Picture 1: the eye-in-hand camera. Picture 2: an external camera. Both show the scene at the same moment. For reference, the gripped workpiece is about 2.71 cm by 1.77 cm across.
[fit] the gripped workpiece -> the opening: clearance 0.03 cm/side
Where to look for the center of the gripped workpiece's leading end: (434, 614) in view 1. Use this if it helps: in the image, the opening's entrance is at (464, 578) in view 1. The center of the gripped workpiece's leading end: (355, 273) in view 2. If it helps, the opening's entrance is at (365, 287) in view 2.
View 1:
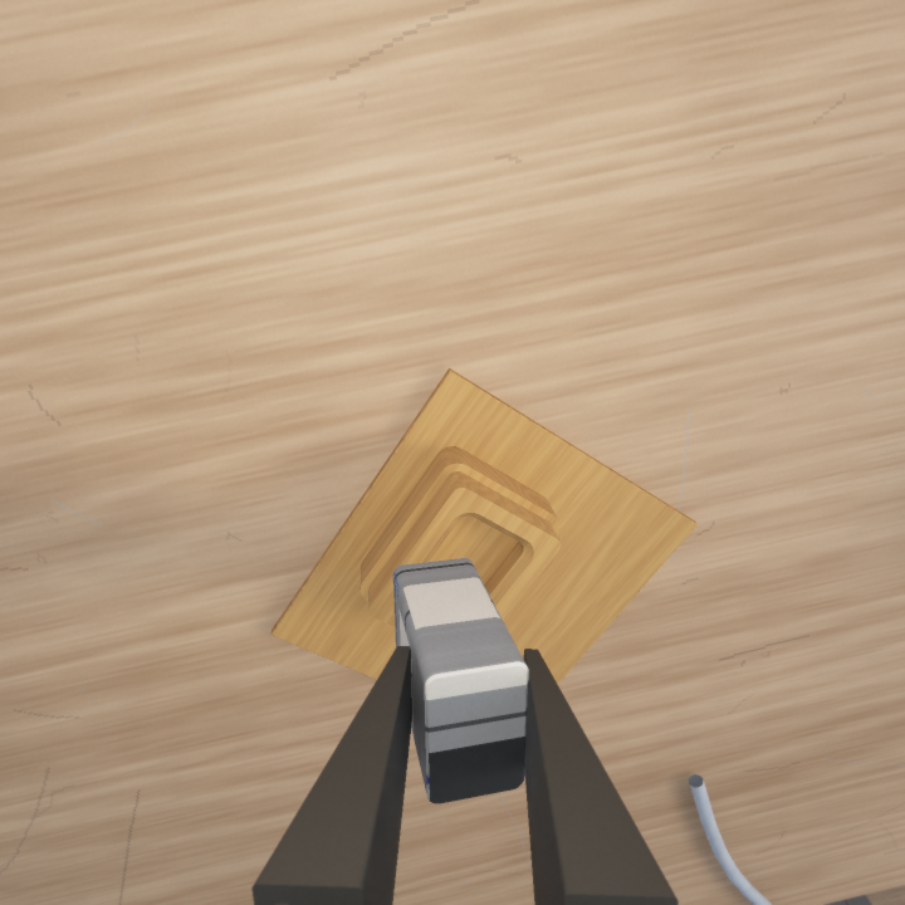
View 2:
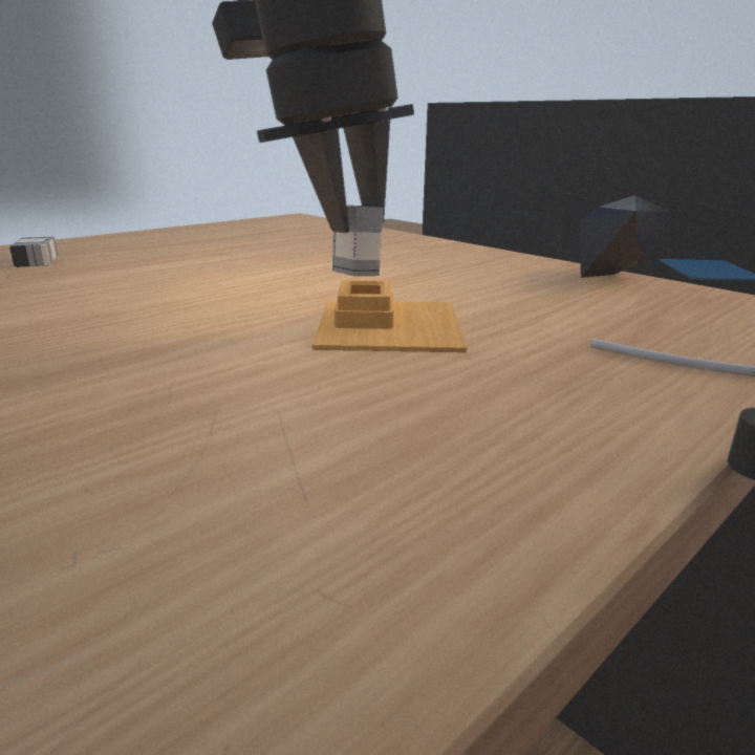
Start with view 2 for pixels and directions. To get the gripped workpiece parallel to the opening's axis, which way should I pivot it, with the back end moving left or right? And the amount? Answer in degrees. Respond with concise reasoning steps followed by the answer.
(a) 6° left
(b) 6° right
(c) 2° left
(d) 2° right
Leading end at (355, 273)
30 mm back along its center line: (357, 219)
If it were straight, that would be at (355, 220)
The difference has a component of 2.4 px right
At about 1.78 px/mm, that's 2.4 / 1.78 = 1.3 mm
Its back end leans asin(1.3 / 30) = 2° that way, so its leading end points left
So: c
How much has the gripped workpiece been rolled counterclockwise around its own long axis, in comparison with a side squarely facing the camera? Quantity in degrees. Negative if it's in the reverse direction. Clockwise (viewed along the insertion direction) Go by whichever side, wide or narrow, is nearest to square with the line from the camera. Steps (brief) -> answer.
Across its leading end, its midline runs from (342, 273) to (367, 273)
Square to the camera, that would run from (340, 272) to (369, 274)
So it's rolled about 31° counterclockwise
So: 31
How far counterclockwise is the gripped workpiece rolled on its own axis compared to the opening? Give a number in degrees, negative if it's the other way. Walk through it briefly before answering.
Across its leading end, its midline runs from (342, 273) to (367, 273)
Matched to the opening, that would run from (340, 272) to (369, 274)
So it's rolled about 34° counterclockwise
So: 34
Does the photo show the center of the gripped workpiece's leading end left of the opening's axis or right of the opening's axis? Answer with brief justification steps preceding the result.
Leading end at (355, 273), opening at (365, 287)
Gap along the axis ≈ 9.9 mm
Pushed straight in, it lands at (355, 290)
Its miss has a component of 9.9 px left
Scale that way ≈ 1.7 px/mm
Offset = 9.9 / 1.7 = 5.8 mm
So: Left
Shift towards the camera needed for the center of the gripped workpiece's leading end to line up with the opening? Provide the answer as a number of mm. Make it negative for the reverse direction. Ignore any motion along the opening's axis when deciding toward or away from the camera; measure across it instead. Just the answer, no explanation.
-6.1
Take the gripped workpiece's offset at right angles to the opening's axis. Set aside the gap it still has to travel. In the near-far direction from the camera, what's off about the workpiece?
It's too near the camera.
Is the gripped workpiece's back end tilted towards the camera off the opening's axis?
No
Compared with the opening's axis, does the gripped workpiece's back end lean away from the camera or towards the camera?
Away
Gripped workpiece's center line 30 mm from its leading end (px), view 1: (466, 705)
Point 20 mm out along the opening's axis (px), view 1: (477, 634)
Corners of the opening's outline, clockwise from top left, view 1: (465, 516), (529, 551), (463, 635), (399, 605)
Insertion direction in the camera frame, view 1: [-0.12, -0.40, 0.91]
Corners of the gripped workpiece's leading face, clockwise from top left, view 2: (331, 271), (356, 270), (379, 275), (354, 276)
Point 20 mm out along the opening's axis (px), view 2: (365, 253)
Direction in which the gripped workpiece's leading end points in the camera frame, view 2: [-0.05, 0.96, 0.27]
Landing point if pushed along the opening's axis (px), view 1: (430, 588)
